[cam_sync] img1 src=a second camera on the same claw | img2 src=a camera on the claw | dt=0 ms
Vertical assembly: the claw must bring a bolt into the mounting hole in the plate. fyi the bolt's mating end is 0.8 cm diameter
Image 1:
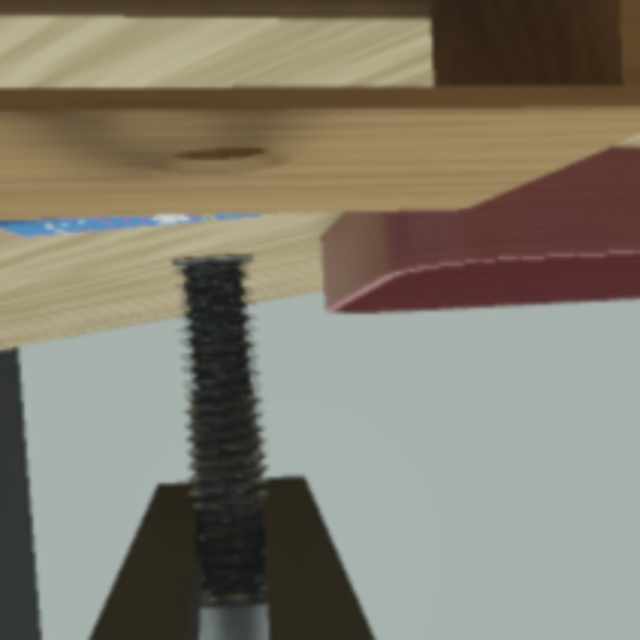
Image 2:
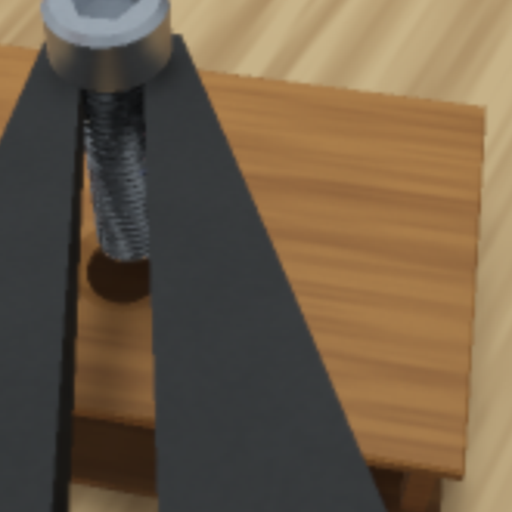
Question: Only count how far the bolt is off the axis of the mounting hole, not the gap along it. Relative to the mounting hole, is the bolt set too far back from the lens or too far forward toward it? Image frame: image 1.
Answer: Too far forward toward the lens, 1.2 mm.
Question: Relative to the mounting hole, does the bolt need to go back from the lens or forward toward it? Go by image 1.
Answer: Back from the lens, 1.2 mm.
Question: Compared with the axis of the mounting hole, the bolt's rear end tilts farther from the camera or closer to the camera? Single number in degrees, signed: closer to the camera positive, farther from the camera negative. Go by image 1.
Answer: -4
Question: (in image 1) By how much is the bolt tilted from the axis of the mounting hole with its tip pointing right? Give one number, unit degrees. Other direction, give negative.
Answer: 0
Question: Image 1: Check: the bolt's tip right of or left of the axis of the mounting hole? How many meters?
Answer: left, 0.0014 m
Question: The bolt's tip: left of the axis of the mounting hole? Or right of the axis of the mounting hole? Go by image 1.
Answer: left
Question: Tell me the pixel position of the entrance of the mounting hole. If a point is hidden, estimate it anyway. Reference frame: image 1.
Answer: [221, 162]
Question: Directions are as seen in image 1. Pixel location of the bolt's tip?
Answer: [212, 256]
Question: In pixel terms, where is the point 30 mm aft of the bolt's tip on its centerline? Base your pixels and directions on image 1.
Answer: [235, 575]
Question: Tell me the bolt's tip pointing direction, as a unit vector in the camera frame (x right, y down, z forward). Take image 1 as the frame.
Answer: [-0.07, -0.98, -0.18]
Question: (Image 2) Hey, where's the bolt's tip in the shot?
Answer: [130, 236]
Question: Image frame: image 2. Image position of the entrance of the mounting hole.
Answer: [123, 265]
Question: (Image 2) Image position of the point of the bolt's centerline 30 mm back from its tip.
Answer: [111, 60]
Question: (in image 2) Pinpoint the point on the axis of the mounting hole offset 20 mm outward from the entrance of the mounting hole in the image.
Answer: [112, 173]
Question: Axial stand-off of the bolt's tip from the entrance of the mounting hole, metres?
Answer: 0.0087 m
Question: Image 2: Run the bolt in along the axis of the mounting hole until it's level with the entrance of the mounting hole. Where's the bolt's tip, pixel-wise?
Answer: [134, 273]
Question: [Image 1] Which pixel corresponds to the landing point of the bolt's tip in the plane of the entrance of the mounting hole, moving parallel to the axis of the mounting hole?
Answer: [206, 160]
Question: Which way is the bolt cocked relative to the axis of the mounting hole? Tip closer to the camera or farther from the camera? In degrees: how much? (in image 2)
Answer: closer, 4°
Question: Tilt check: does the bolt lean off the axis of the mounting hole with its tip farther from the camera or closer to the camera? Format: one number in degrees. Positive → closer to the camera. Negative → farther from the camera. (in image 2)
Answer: 4
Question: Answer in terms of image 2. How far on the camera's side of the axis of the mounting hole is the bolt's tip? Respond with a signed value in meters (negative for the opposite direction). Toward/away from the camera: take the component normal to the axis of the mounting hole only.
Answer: 0.0013
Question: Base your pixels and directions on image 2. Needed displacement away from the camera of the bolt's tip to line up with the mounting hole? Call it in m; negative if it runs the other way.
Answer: 0.0013
